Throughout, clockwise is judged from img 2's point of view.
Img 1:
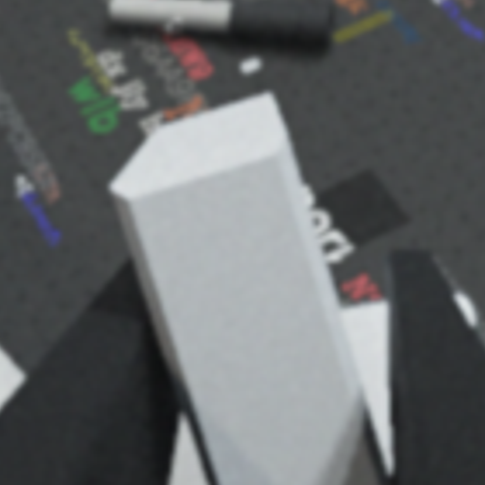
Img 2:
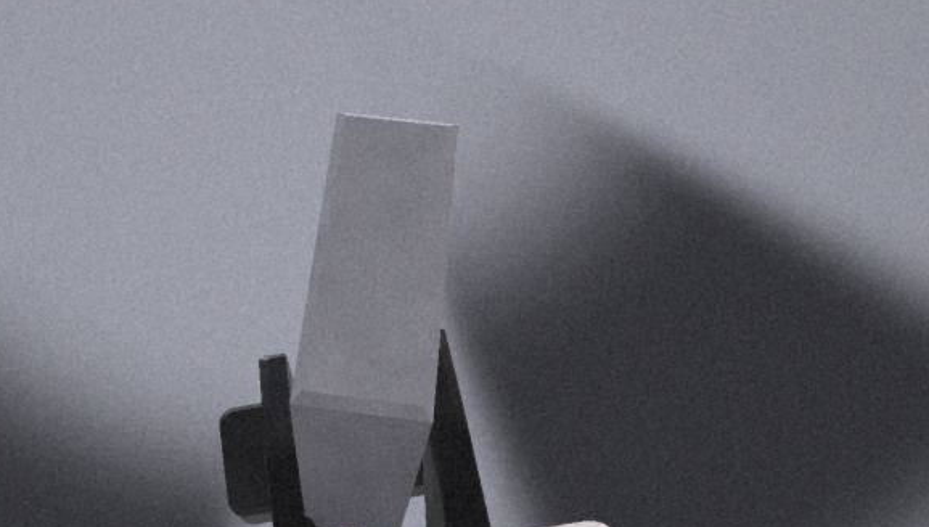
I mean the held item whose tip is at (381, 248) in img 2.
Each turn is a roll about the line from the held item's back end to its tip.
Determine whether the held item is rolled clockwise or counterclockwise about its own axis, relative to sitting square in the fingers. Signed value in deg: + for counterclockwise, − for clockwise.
-15
